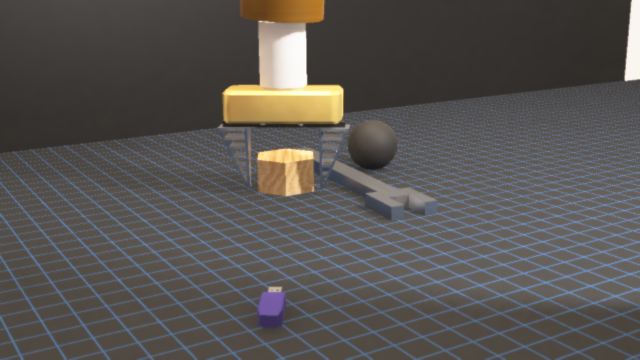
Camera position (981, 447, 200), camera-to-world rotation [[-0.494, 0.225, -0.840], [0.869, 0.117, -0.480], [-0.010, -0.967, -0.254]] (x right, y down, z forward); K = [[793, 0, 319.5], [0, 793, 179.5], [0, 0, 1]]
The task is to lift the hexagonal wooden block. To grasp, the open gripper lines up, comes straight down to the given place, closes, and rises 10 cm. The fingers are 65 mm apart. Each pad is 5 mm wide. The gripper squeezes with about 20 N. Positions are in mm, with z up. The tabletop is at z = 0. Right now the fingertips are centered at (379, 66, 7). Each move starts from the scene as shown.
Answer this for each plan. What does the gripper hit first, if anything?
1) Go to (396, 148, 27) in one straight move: Nothing
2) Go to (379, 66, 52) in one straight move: Nothing
